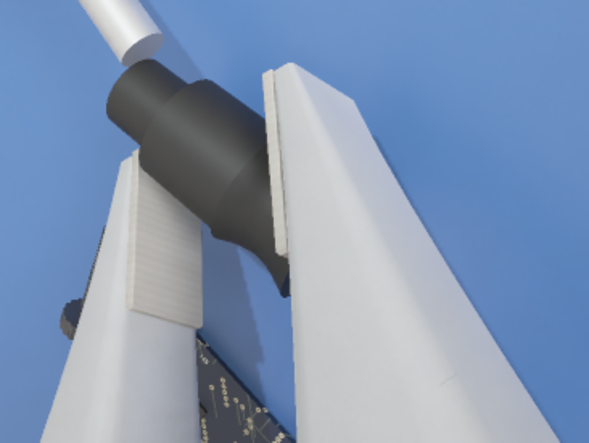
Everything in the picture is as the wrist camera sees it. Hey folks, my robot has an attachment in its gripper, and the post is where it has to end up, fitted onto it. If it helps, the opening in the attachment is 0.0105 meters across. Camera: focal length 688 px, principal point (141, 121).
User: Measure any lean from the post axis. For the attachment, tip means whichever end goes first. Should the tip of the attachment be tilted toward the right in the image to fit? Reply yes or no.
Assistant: yes
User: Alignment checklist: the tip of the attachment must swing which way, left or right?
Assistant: right
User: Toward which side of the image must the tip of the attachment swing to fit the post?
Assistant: Right
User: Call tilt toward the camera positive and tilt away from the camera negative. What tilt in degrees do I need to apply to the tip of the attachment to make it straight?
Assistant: +10°
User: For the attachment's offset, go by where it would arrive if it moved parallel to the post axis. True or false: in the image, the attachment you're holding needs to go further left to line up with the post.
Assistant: False
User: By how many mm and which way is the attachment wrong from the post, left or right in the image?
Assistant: 6.3 mm left
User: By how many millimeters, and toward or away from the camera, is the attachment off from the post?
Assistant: 7.6 mm away from the camera.
